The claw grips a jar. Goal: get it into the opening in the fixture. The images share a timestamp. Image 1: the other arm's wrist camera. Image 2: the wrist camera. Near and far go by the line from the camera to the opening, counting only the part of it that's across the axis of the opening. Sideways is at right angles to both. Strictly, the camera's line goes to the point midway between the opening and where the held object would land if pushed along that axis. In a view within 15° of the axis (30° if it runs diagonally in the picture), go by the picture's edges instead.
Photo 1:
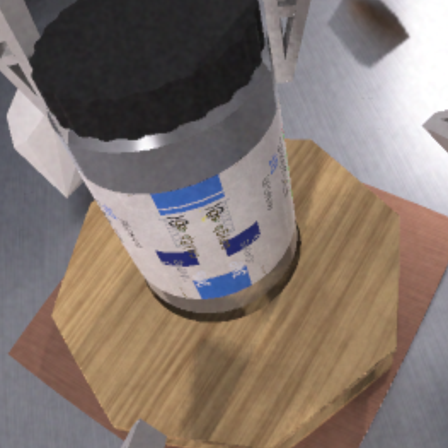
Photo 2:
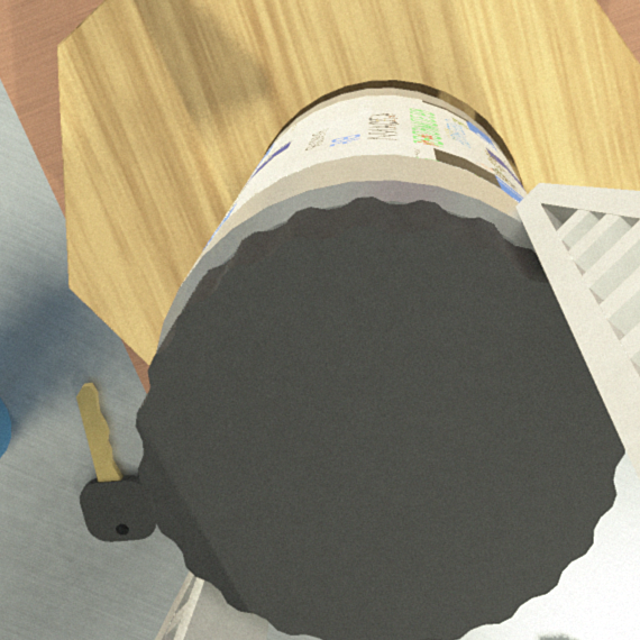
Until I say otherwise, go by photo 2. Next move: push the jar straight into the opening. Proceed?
Yes. It's lined up and straight, so push it straight in.
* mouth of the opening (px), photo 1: [219, 247]
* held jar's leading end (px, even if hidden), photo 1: [217, 242]
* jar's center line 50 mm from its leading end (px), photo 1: [184, 150]
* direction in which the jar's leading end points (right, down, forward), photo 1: [0.10, 0.50, 0.86]
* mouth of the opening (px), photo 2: [388, 221]
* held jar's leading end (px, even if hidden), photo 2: [385, 226]
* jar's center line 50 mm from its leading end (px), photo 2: [383, 311]
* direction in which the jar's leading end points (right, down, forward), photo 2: [-0.01, -0.39, 0.92]
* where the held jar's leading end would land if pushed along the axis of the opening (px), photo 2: [385, 220]
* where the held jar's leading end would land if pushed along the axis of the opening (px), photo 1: [219, 249]
